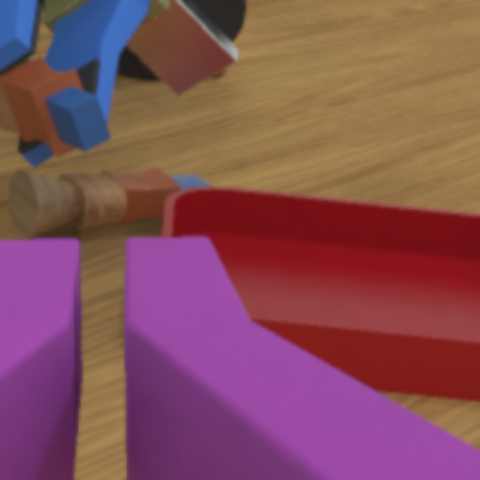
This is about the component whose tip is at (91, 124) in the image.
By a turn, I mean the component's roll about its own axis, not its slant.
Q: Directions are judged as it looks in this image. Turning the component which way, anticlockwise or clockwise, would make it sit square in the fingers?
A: Anticlockwise
